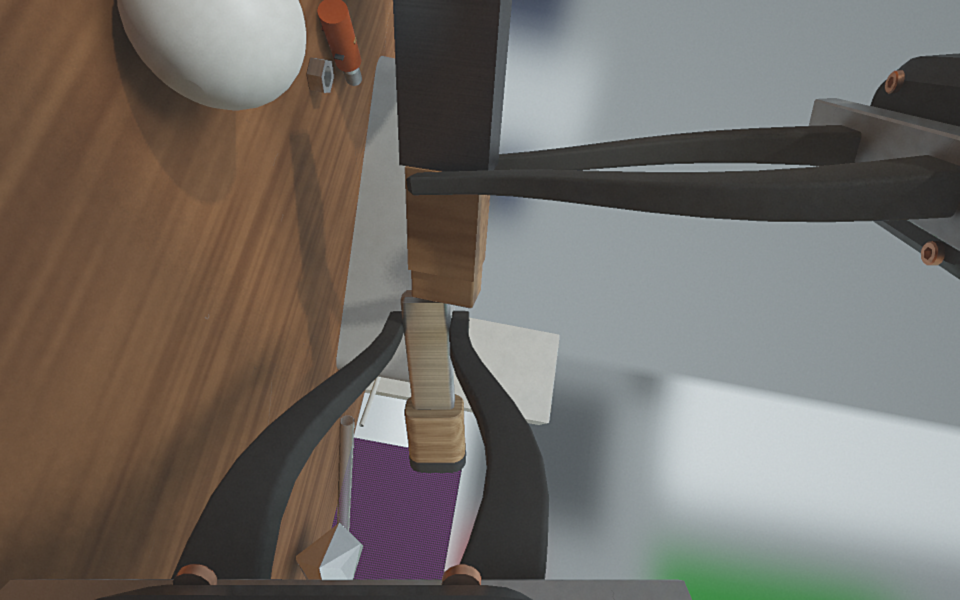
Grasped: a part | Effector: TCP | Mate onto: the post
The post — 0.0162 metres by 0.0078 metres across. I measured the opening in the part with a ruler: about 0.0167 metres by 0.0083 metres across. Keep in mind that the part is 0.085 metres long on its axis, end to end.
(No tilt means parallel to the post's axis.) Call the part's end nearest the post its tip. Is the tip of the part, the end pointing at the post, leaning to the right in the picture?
No
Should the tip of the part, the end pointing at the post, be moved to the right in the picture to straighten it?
Yes
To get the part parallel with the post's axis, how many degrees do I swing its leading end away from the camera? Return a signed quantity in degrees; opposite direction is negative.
-5
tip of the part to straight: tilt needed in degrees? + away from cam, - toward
-5°
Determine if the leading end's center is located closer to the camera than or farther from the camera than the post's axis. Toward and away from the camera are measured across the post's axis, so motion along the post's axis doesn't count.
closer
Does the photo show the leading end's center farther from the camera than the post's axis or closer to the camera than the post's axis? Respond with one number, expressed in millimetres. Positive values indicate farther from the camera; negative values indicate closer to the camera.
-3
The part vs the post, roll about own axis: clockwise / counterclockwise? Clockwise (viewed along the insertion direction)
clockwise
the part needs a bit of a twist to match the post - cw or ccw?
ccw
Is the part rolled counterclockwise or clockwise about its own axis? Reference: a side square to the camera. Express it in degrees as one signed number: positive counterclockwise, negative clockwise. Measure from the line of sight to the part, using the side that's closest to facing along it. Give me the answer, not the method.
-17
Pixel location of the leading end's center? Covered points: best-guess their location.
(446, 293)
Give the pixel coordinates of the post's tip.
(424, 293)
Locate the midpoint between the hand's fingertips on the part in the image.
(422, 174)
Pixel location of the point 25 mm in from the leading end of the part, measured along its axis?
(448, 224)
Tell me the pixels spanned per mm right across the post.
3.0
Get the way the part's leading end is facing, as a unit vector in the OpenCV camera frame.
[-0.06, 0.82, 0.58]
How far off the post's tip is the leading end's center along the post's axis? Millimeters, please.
1 mm
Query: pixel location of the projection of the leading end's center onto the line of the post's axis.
(424, 289)
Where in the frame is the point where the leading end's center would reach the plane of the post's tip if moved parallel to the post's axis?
(447, 296)
